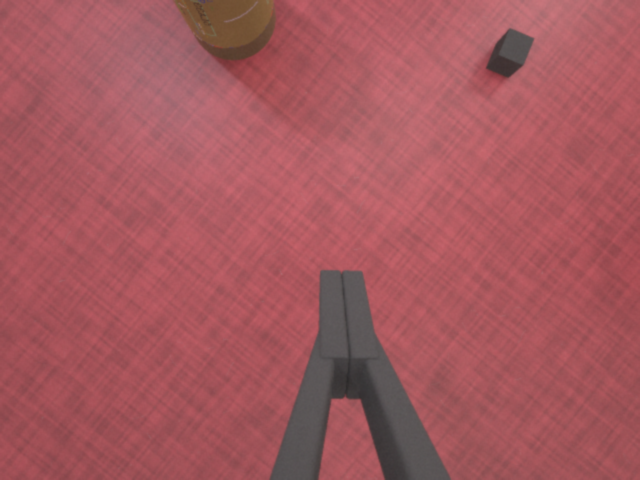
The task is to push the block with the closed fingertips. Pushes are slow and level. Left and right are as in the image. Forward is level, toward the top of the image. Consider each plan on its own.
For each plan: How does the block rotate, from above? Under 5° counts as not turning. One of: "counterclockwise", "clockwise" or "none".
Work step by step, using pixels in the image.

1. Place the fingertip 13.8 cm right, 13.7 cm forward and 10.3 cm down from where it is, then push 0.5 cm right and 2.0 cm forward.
Center of mass: (509, 53)
Path: (505, 92) to (512, 67)
Looking along the push, its line passes 0.6 cm right of the center of mass.
Pushing on the right turns it counterclockwise.
Answer: counterclockwise

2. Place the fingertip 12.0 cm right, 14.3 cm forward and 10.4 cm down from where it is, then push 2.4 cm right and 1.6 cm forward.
Center of mass: (509, 53)
Path: (482, 84) to (513, 65)
Looking along the push, its line passes 0.9 cm right of the center of mass.
Pushing on the right turns it counterclockwise.
Answer: counterclockwise
